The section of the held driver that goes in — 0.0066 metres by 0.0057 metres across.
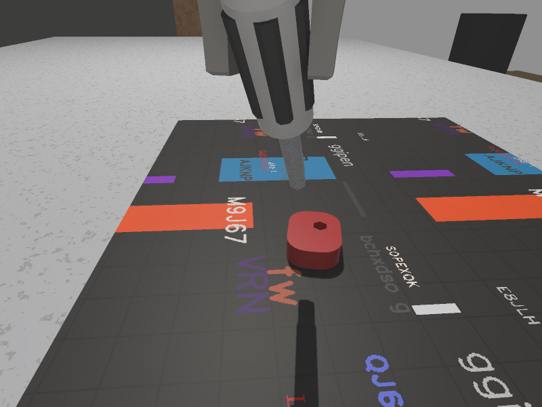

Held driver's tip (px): [298, 183]
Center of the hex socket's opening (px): [320, 225]
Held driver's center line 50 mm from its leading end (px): [280, 87]
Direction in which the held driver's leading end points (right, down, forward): [0.16, 0.42, 0.89]
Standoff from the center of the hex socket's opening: 30.0 mm
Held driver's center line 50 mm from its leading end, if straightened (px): [306, 38]
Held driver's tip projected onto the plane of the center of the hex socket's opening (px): [294, 244]

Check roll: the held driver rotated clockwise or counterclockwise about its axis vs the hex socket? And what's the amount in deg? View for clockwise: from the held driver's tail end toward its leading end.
Hard to tell from this view: probably between 17.0° clockwise and 11.0° counterclockwise. I'd look again from closer, or from another side.

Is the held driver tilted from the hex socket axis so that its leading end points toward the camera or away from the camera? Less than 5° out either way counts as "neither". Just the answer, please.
Away

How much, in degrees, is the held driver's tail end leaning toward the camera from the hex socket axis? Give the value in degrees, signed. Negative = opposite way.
34.4

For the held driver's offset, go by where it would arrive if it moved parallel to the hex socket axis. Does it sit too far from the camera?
No.

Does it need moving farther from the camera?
Yes.

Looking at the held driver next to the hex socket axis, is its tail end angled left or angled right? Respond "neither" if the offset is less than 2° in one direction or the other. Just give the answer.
Left

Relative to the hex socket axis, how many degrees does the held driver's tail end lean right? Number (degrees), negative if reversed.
-5.3

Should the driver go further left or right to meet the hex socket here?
right
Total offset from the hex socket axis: 19.4 mm
